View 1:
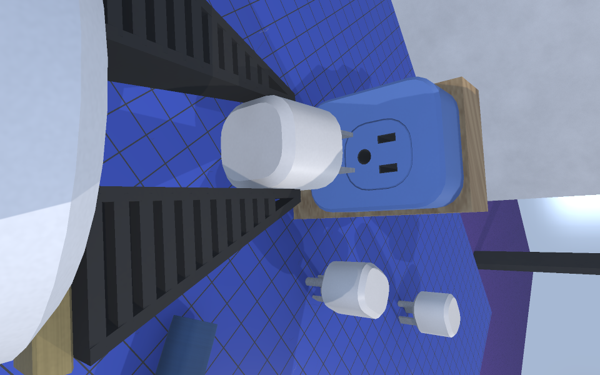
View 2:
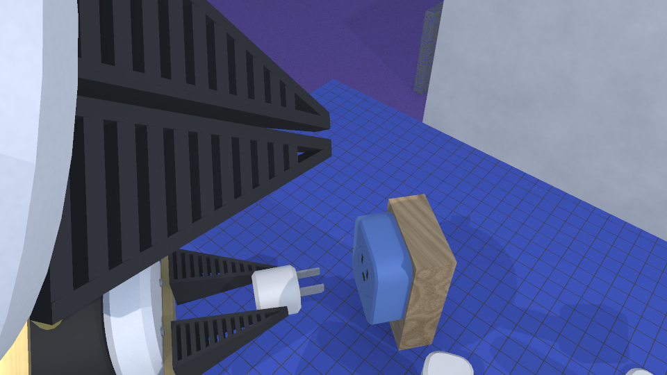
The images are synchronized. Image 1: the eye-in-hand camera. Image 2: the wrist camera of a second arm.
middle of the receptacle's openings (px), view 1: (376, 154)
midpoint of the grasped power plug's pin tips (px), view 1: (335, 155)
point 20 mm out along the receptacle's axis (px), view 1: (351, 149)
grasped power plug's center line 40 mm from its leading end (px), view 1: (257, 144)
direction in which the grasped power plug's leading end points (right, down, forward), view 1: [0.64, 0.02, 0.77]
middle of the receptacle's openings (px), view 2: (364, 271)
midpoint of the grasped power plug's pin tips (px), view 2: (321, 283)
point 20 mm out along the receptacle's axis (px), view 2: (334, 276)
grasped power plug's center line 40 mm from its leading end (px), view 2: (259, 295)
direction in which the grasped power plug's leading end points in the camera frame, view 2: [0.97, -0.15, 0.18]
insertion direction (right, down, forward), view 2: [0.98, -0.13, 0.16]
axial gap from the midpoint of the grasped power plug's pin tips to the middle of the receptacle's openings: 29 mm
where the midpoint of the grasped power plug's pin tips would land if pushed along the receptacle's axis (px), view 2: (365, 276)
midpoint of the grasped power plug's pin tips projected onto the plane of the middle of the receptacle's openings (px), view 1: (373, 162)
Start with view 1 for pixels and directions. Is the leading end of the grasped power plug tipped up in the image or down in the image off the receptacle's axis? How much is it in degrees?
up, 1.3°
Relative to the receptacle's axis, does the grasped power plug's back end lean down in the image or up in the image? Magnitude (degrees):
down, 1.3°
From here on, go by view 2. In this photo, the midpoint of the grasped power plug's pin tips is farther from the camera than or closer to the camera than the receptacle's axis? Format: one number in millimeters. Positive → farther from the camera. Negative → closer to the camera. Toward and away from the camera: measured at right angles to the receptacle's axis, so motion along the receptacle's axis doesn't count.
-1
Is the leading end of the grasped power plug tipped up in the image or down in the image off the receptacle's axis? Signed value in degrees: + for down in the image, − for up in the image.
-1.2
